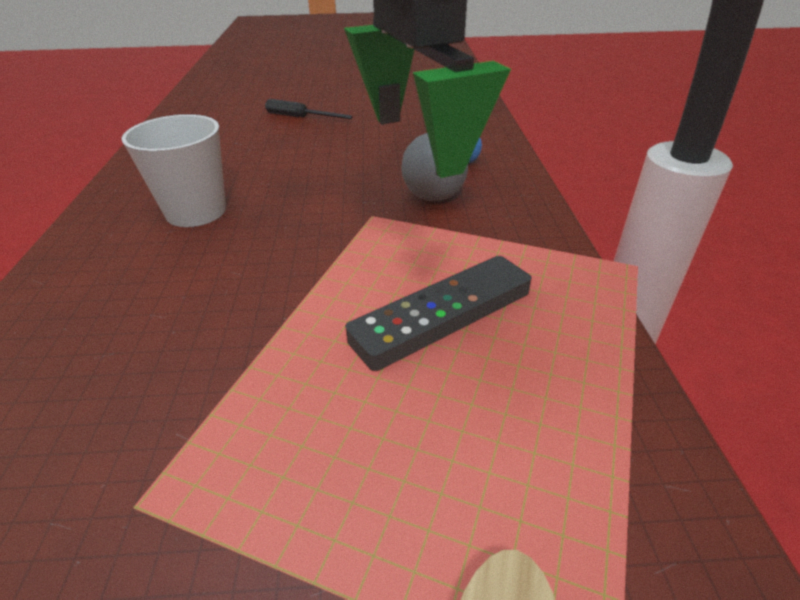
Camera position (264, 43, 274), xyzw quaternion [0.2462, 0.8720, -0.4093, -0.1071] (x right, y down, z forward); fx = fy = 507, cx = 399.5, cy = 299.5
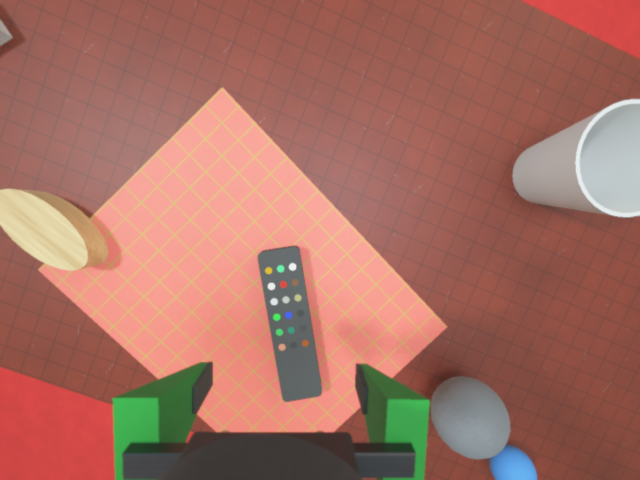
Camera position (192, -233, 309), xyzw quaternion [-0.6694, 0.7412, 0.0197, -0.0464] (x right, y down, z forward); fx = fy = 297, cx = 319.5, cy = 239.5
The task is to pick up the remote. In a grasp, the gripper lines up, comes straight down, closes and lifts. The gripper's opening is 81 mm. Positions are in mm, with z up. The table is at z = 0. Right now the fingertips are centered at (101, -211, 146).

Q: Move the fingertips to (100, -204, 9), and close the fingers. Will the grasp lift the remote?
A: Yes.

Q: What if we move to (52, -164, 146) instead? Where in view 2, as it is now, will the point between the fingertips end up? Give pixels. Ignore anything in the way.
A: (214, 463)

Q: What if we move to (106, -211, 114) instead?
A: (287, 340)

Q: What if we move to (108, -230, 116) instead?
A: (316, 336)

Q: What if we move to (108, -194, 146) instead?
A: (254, 365)
